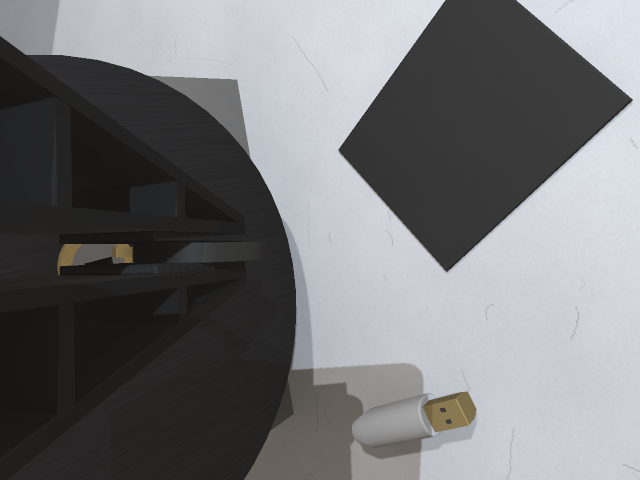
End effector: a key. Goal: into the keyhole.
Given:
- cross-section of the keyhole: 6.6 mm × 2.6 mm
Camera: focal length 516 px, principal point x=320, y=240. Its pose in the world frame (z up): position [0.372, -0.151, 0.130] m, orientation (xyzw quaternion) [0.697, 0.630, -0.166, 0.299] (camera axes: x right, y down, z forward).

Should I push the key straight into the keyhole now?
No. Tilt the key's rear end 3° further from the camera, pivoting on its tip. Turn it 12° anticlockwise, as seen from its rear end. Shift the key 3 mm toward the bottom of the picture and 2 mm nearer to the camera. Then slide it straight in.

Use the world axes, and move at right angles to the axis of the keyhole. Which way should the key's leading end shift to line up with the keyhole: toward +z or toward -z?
+z

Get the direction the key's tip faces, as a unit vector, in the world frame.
[0.00, -1.00, -0.05]

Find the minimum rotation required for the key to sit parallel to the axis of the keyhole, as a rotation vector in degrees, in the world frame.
[-3, 0, 0]

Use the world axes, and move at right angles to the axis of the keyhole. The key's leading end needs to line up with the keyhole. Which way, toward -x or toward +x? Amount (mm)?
3 mm +x
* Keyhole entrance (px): x=99, y=265
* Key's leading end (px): x=115, y=252
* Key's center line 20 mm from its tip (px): x=165, y=251
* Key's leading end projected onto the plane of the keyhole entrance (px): x=106, y=252
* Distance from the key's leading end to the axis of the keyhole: 3 mm
